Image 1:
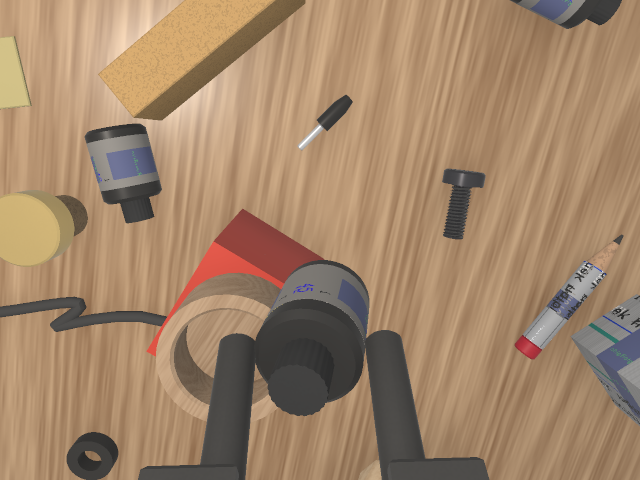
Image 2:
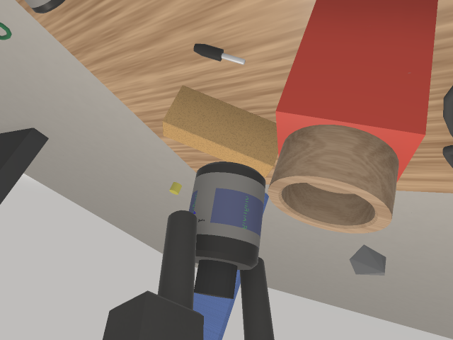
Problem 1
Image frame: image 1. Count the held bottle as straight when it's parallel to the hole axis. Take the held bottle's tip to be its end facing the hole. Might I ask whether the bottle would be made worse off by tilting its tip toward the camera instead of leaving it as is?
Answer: Yes

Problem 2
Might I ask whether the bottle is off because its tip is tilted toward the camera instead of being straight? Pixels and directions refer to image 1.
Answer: Yes

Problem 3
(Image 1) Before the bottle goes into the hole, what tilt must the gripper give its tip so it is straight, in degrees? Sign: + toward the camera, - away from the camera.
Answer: -8°

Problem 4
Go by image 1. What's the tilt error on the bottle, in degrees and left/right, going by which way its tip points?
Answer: 9° right

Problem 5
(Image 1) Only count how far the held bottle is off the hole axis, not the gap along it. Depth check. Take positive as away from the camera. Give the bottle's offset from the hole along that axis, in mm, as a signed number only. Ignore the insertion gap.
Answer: -31.9

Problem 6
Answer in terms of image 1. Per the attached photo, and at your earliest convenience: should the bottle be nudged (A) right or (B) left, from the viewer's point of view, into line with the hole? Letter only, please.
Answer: B
